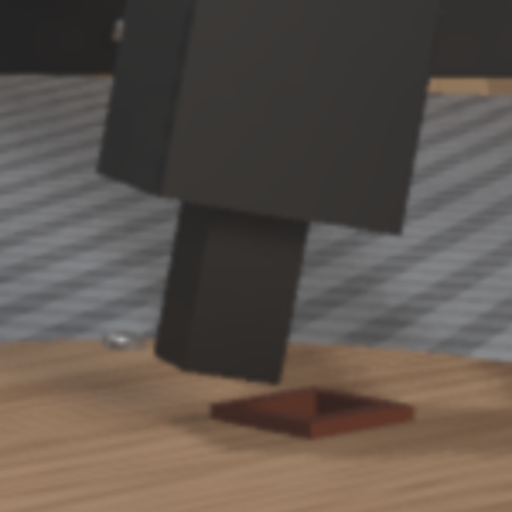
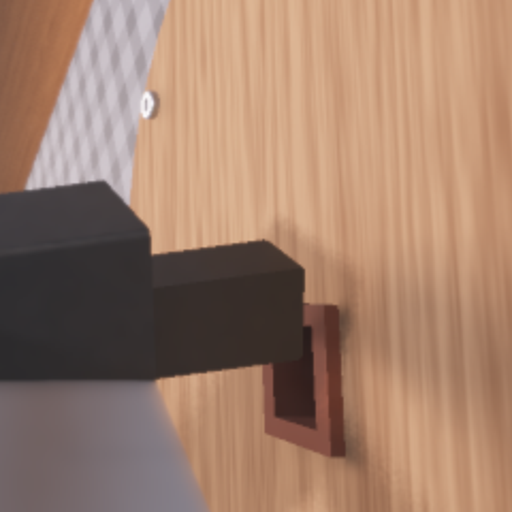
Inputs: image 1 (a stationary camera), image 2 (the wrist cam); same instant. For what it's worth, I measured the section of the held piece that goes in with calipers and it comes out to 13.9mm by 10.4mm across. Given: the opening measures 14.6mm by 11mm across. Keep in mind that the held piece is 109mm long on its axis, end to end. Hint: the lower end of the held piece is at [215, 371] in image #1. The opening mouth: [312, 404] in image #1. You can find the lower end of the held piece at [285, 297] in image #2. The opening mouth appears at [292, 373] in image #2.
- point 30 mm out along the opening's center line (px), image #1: [314, 177]
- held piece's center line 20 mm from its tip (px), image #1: [243, 221]
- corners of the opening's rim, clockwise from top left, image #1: [243, 404], [316, 391], [380, 403], [308, 417]
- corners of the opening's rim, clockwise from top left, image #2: [270, 322], [311, 325], [316, 430], [274, 416]
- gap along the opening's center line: 5 mm
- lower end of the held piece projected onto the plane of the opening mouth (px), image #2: [316, 297]
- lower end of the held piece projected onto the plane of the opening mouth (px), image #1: [215, 406]
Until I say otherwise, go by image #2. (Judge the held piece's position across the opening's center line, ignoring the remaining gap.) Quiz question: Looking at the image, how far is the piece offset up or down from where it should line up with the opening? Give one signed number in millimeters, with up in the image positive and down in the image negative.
+11 mm
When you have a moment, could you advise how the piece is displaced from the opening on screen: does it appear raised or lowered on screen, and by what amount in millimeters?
Raised, 11 mm
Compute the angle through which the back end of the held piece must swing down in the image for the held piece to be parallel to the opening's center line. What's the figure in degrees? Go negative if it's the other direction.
-8
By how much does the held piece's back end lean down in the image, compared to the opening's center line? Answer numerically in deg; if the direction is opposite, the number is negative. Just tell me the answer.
8
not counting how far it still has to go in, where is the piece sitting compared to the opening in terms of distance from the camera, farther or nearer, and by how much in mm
nearer, 8 mm
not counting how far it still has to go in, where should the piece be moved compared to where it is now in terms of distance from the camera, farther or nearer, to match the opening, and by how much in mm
farther, 8 mm
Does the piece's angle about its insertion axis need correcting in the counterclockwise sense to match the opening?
Yes.
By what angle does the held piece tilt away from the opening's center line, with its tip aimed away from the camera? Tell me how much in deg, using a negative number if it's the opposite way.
-6
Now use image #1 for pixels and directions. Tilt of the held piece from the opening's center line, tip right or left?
left
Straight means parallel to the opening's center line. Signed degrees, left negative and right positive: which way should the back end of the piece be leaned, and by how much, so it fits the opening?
-10°
